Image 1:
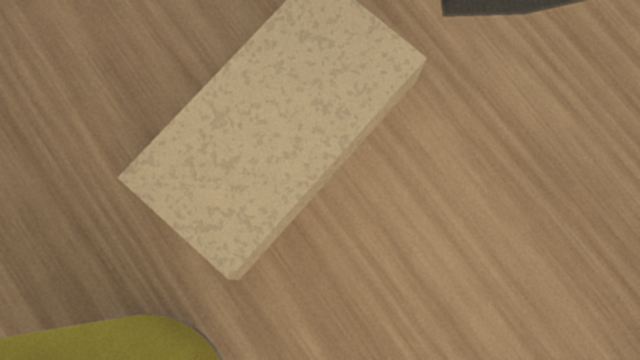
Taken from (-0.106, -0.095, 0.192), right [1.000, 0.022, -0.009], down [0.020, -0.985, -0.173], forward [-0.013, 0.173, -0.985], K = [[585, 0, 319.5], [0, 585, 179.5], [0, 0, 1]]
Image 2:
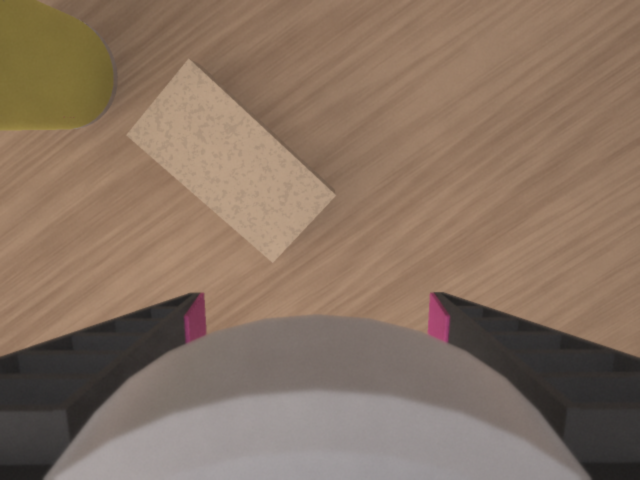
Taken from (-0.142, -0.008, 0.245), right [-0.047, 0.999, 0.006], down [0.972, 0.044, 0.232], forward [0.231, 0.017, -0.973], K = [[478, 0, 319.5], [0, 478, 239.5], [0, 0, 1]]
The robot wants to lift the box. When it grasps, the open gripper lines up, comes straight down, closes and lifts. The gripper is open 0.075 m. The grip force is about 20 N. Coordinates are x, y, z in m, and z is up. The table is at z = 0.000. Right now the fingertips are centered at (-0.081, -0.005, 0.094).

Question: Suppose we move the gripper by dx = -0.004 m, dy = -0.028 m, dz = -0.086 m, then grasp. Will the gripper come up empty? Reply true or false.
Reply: true
